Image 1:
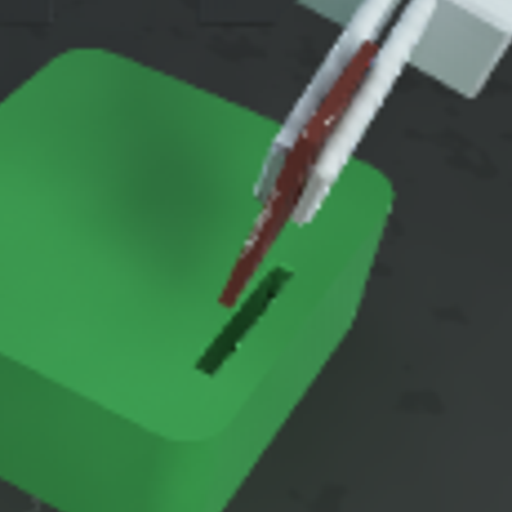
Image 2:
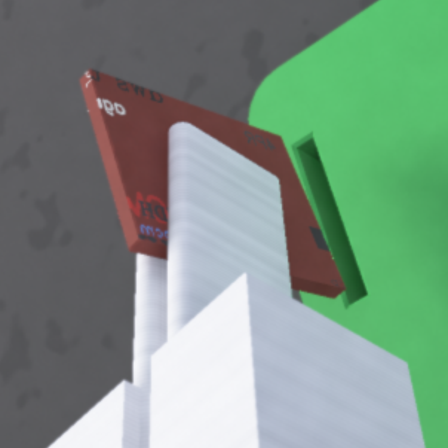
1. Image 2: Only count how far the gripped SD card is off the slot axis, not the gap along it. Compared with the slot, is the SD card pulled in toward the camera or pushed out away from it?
Pulled in
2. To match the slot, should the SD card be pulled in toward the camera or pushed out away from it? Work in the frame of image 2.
Pushed out
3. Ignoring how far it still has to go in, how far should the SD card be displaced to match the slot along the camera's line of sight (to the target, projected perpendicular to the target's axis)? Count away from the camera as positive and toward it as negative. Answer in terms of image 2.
+4 mm
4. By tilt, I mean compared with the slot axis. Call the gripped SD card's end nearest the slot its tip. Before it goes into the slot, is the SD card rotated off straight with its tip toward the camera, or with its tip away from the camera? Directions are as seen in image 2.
It's rotated with its tip toward the camera.
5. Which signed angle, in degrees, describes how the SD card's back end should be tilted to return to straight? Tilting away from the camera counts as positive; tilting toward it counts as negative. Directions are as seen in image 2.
-6°
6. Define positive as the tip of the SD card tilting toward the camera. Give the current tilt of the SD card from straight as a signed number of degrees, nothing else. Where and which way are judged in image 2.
6
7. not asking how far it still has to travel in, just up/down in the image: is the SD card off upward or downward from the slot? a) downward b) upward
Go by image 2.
a
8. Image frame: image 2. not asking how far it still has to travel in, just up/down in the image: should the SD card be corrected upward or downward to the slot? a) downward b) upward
b
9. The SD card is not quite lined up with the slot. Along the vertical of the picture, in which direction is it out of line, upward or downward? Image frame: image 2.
Downward
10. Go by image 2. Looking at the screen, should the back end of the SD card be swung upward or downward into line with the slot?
upward
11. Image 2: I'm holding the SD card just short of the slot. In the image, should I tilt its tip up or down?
Down
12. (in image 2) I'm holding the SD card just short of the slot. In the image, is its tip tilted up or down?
Up
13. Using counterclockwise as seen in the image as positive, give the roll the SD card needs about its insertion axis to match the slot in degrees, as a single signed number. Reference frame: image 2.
-5
